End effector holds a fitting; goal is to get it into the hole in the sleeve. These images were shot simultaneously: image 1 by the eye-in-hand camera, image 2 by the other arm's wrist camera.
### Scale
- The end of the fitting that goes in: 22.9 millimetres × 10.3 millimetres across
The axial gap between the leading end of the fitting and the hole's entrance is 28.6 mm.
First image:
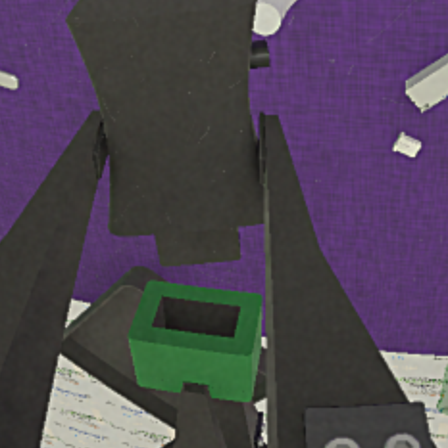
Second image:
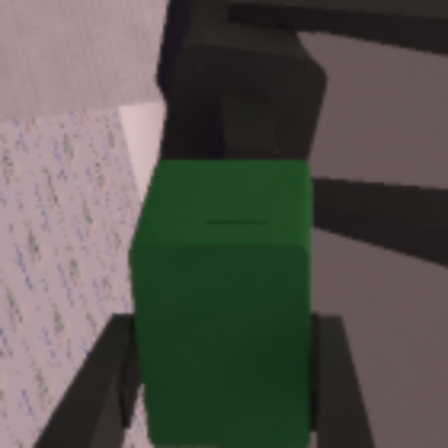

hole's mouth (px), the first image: (196, 316)
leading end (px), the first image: (201, 253)
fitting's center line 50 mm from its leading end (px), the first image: (177, 98)
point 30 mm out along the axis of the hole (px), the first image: (191, 251)
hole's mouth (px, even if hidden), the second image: (235, 261)
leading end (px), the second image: (241, 195)
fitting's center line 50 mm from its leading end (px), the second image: (230, 76)
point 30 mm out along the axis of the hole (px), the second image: (246, 181)
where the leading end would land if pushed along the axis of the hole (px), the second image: (230, 272)
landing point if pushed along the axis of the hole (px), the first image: (205, 315)
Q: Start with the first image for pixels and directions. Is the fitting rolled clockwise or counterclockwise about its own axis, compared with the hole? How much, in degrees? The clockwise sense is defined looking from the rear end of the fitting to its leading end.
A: counterclockwise, 12.1°
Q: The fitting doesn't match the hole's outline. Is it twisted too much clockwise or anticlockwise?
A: anticlockwise
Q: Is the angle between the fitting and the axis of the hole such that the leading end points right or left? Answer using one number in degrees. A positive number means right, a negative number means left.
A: 4.4
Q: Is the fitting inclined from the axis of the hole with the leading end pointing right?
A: yes
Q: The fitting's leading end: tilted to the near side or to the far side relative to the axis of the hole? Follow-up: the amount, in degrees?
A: near side, 7.9°
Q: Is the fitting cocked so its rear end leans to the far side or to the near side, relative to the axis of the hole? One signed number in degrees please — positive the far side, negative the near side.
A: 7.9
